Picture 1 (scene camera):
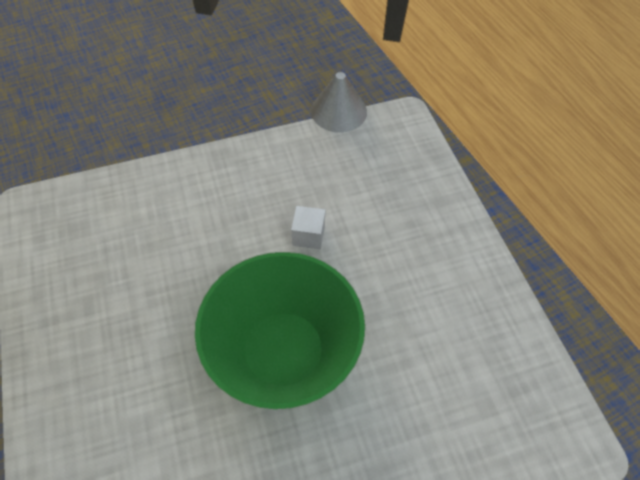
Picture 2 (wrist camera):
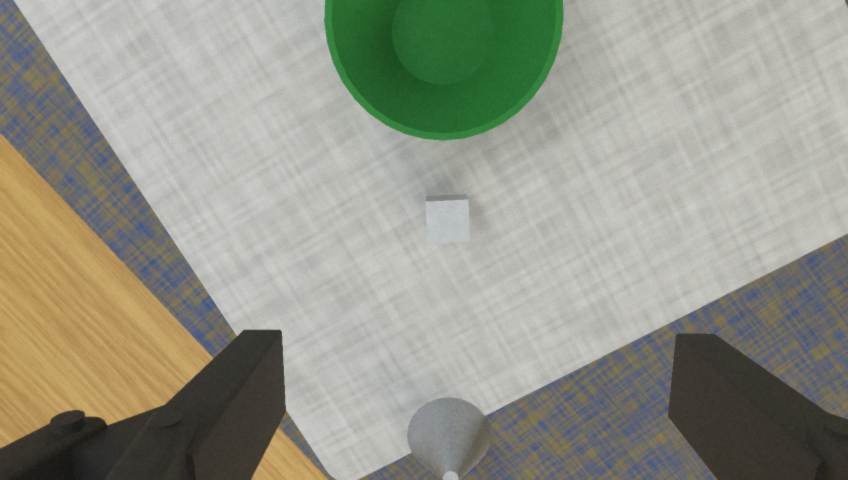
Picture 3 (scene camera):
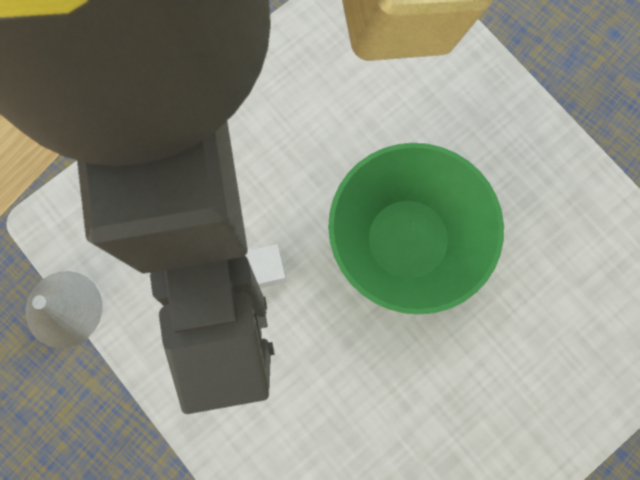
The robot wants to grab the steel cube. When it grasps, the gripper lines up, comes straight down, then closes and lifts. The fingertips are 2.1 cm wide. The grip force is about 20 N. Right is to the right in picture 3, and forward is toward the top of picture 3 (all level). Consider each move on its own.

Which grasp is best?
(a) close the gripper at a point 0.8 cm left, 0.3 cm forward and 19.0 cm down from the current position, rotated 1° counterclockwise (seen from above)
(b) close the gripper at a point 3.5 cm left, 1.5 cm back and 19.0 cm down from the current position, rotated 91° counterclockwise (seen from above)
(a)

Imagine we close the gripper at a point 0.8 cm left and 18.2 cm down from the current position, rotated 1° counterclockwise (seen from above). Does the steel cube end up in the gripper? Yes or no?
No

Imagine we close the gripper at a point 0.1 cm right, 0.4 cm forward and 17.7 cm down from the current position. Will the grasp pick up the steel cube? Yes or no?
No

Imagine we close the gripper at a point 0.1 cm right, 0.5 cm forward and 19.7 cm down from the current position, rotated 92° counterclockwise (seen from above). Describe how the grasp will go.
A finger hits the bowl on the way in.

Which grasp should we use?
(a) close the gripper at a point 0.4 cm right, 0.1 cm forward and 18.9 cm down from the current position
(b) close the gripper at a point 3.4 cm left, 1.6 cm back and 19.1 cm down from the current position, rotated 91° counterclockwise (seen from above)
(a)

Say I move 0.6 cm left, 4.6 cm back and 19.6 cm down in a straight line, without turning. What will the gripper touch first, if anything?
The steel cube
